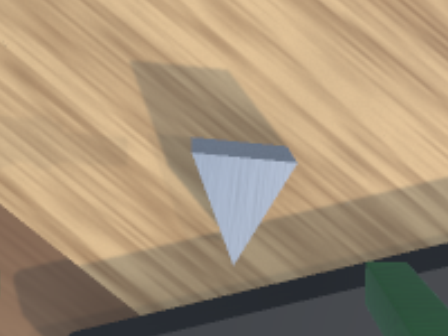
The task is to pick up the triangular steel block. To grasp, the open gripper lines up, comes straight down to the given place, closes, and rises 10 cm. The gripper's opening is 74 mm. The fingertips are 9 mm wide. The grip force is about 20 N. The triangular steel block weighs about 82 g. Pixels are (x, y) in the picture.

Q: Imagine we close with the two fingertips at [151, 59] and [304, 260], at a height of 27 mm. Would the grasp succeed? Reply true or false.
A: false
